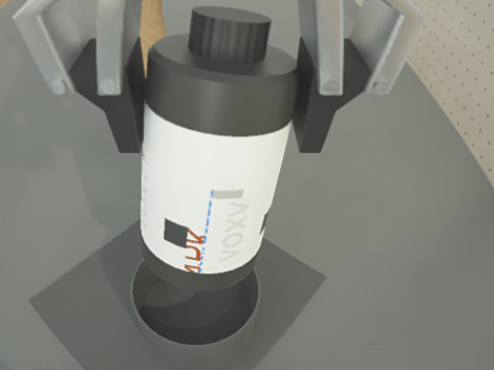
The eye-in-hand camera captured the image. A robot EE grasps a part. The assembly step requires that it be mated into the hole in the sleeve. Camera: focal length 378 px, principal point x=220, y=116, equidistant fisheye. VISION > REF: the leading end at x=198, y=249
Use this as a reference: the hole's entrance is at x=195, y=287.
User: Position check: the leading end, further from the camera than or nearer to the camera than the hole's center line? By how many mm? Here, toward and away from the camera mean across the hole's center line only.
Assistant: further, 6 mm
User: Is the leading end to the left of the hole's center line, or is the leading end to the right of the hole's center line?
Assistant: right
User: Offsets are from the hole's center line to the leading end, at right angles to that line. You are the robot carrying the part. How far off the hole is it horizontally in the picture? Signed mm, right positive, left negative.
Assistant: +2 mm
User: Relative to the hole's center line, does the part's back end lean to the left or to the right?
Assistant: right
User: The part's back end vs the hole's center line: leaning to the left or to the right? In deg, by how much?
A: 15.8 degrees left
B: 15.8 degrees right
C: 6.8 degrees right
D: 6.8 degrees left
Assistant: C
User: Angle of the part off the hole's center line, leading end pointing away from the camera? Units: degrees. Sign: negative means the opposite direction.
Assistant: -10.9
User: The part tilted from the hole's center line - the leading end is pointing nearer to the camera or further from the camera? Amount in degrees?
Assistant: nearer, 10.9 degrees
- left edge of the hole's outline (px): x=132, y=287
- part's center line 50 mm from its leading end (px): x=212, y=149
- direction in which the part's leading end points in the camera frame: [-0.13, 0.90, 0.42]
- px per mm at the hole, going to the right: 2.2
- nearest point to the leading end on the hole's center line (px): x=193, y=262
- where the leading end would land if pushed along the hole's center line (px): x=199, y=275
